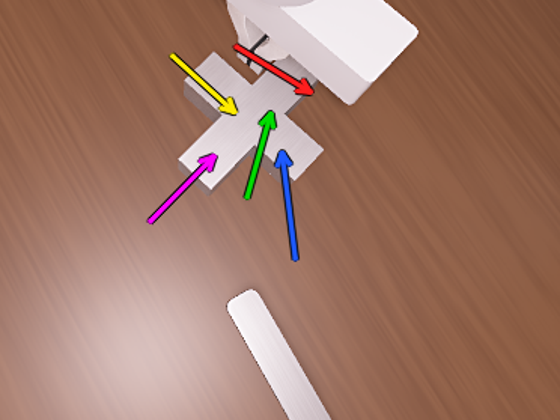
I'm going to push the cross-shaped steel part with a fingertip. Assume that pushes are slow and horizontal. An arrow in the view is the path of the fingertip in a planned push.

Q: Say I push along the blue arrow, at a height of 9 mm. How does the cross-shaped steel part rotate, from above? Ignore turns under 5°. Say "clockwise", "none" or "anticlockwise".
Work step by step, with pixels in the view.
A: The push goes from (295, 258) to (282, 152).
In the view, it goes mostly up.
The center of mass is at (250, 121).
The push's line passes right of the center of mass.
Pushing up, right of the center of mass, turns it counterclockwise.
Answer: anticlockwise
